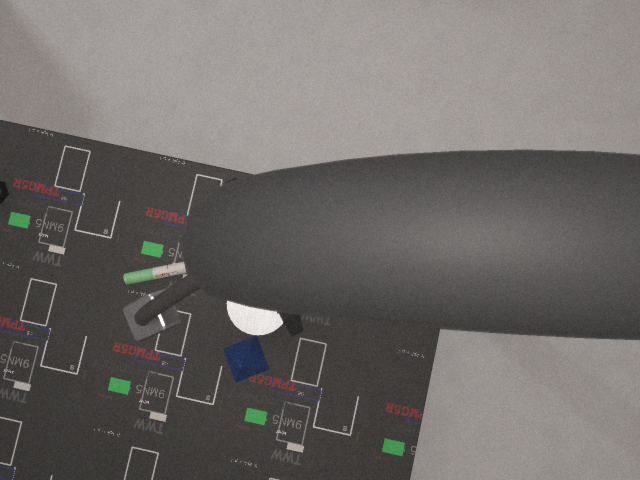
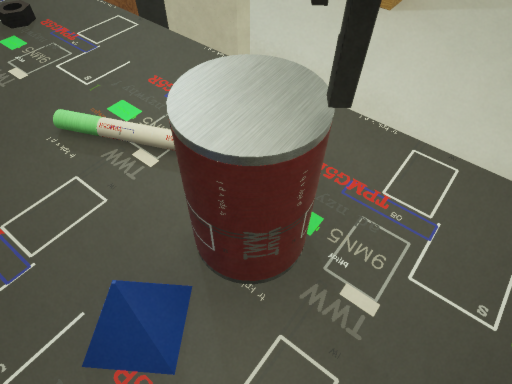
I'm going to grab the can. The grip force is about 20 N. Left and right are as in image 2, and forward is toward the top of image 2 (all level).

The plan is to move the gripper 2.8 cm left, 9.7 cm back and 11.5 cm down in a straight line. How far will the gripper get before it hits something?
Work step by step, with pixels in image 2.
Path of the gripper's tip: [327, 43] to [267, 320]
Height above the table: 11.5 cm to 0.0 cm
After 0.7 cm, a finger hits the can at [334, 113].
Answer: About 0.7 cm
